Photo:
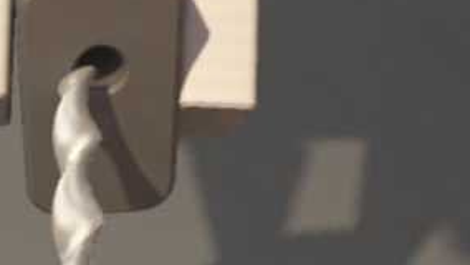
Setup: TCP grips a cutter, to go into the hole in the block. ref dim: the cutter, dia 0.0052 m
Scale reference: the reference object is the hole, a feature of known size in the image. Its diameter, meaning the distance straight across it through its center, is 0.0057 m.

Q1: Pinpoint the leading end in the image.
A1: (76, 80)
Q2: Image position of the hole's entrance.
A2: (100, 70)
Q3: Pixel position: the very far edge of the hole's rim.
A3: (103, 92)
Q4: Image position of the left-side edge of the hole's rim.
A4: (75, 75)
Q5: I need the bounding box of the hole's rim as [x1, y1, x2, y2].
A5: [75, 48, 125, 92]
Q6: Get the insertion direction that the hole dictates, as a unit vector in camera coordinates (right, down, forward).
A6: [-0.06, -0.62, 0.78]
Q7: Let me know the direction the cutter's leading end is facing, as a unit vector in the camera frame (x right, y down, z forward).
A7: [0.00, -0.68, 0.73]
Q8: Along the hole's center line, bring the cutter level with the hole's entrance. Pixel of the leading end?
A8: (76, 78)
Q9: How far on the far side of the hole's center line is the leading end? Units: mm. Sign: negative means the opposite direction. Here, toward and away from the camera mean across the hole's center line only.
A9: 0.4
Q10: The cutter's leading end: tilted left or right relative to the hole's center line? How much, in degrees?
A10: right, 4°
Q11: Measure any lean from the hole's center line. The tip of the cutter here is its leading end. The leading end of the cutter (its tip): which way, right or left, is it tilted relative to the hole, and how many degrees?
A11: Right, 4°
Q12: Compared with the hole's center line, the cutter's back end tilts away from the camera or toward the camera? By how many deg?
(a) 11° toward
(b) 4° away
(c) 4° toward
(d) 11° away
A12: b
